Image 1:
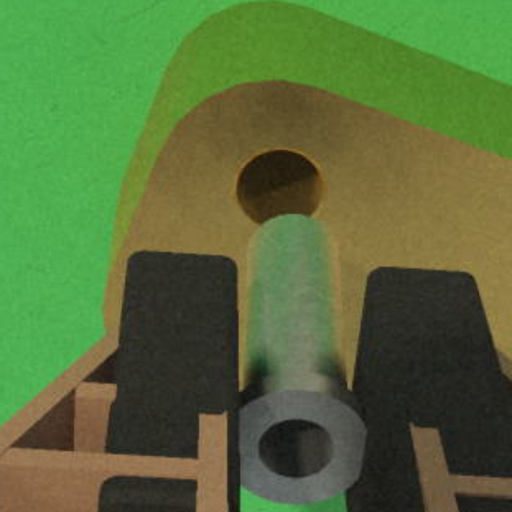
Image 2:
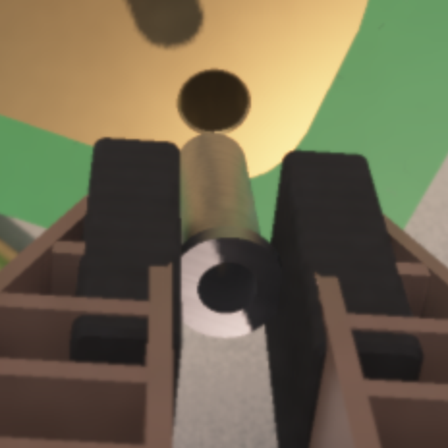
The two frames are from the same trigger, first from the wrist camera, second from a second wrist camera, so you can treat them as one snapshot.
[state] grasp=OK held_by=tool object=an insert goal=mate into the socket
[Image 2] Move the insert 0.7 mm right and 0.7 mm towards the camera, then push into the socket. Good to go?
No. Swing the insert's back end 3.9° away from the camera, pivoting on its tip. Then make that move, and guide it straight in.
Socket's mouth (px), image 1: [279, 191]
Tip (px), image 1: [292, 253]
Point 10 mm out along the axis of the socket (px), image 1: [283, 244]
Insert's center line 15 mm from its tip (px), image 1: [294, 364]
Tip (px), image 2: [211, 165]
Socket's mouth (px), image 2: [213, 103]
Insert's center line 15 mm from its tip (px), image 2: [220, 235]
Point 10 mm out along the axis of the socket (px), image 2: [216, 145]
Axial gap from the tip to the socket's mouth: 12.9 mm
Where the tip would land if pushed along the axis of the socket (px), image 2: [207, 108]
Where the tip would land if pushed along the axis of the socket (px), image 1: [287, 183]
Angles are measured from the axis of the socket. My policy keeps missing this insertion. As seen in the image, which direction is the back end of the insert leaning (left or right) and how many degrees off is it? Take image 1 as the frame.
Left, 1.9 degrees
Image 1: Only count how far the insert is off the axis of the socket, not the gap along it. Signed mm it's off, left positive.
-0.7 mm
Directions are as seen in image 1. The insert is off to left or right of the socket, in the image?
Right
